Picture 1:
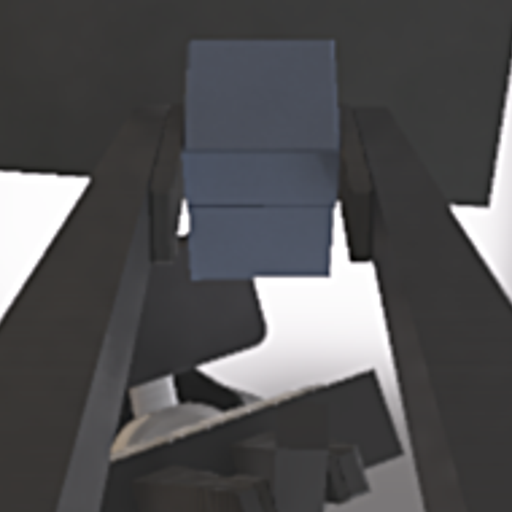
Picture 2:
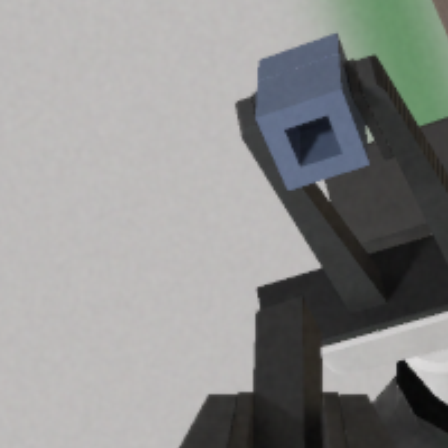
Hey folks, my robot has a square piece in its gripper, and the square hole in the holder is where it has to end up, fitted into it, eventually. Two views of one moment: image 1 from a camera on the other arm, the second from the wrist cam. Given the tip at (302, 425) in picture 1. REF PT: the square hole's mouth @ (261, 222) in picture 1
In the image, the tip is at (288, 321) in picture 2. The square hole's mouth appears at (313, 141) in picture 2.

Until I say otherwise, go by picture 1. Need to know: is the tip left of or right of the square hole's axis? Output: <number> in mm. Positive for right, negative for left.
6.4
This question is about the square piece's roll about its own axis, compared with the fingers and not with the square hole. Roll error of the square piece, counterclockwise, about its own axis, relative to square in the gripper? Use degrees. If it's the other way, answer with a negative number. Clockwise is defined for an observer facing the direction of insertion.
23
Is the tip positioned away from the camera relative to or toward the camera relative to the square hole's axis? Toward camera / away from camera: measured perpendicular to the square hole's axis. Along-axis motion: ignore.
toward
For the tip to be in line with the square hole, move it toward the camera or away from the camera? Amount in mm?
away, 3.2 mm
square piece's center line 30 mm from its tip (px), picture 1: (298, 508)
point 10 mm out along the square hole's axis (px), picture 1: (261, 267)
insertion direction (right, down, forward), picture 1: [0.00, -0.68, -0.73]
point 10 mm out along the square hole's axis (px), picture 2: (314, 169)
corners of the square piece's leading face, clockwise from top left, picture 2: (256, 311), (302, 295), (321, 331), (275, 346)
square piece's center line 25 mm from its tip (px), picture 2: (288, 431)
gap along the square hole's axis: 47.9 mm
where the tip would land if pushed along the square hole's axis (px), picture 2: (289, 166)
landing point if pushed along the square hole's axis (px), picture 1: (311, 244)
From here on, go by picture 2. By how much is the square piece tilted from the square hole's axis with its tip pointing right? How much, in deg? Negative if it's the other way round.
0
